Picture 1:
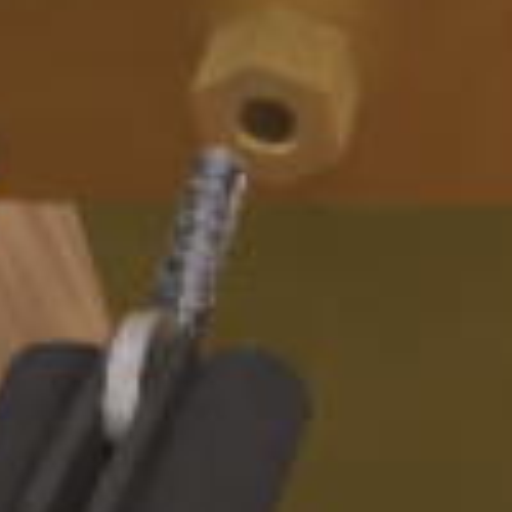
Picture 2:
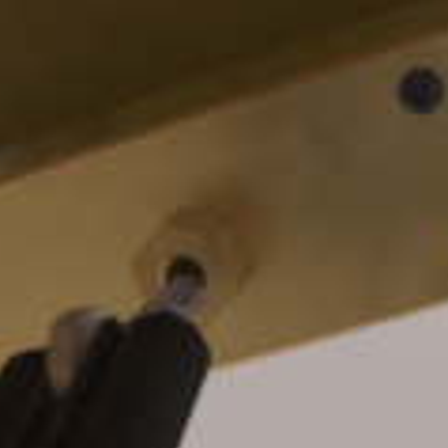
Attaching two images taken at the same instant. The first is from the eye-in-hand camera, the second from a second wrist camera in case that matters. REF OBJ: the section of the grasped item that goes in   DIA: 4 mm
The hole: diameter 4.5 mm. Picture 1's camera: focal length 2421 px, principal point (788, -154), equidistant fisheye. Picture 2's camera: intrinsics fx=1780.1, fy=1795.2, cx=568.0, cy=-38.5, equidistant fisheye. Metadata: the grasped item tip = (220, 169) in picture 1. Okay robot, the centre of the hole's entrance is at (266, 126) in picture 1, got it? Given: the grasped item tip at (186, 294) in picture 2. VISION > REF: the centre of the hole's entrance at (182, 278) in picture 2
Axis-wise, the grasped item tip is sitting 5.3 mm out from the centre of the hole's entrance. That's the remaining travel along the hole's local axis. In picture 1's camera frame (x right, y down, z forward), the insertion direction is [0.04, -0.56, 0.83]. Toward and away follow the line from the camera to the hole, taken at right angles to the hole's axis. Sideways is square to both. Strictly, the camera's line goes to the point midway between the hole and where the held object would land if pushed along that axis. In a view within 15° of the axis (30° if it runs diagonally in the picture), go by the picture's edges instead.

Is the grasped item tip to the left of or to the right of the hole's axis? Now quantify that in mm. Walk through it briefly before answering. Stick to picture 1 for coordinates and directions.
Leading end at (220, 169), hole at (266, 126)
Gap along the axis ≈ 5.3 mm
Pushed straight in, it lands at (235, 121)
Its miss has a component of 30.6 px to the left
Scale that way ≈ 13.6 px/mm
Offset = 30.6 / 13.6 = 2.2 mm
So: 2.2 mm left
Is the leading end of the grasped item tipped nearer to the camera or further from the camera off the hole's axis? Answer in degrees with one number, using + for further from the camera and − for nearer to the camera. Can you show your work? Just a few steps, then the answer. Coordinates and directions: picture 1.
If it were straight, the grasped item would be seen about 44° from end-on
It's seen about 45° from end-on
Its rear end leans 45 - 44 = 1° further from the camera, so its leading end points nearer to the camera
So: -1
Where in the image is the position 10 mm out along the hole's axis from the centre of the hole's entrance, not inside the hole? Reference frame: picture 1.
(237, 218)
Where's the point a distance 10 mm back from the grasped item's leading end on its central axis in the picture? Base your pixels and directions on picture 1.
(191, 268)
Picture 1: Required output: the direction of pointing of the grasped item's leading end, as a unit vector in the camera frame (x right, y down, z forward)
[0.03, -0.58, 0.82]
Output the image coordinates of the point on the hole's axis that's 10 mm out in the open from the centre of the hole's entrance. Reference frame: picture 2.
(149, 311)
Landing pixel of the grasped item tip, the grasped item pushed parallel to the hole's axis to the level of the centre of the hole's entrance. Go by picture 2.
(203, 276)
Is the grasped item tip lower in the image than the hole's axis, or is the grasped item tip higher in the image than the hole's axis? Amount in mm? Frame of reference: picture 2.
0.3 mm higher
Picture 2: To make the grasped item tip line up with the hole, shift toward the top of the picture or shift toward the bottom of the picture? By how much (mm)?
0.3 mm down
